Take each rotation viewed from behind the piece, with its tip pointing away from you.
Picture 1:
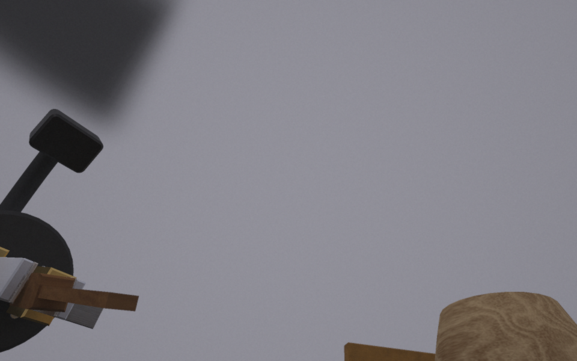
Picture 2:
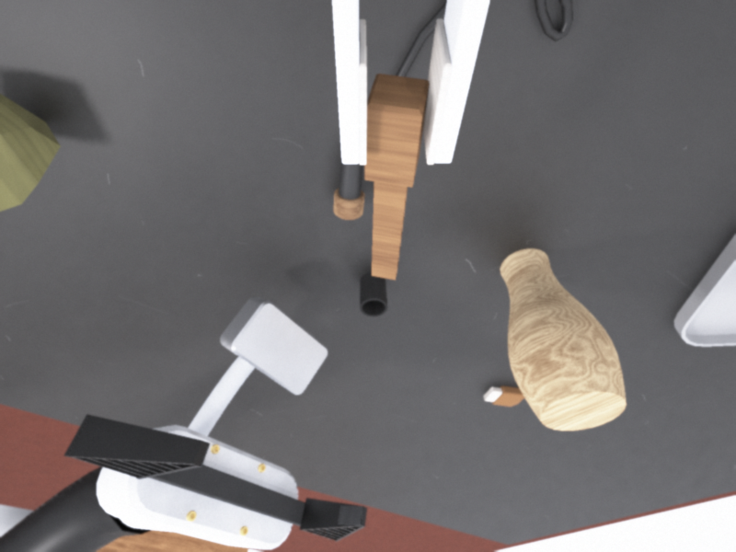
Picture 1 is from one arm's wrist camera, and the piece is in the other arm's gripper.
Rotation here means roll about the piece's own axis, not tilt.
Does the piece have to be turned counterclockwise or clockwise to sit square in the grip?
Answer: Counterclockwise
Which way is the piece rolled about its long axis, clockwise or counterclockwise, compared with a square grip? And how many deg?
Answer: Clockwise, 13 deg
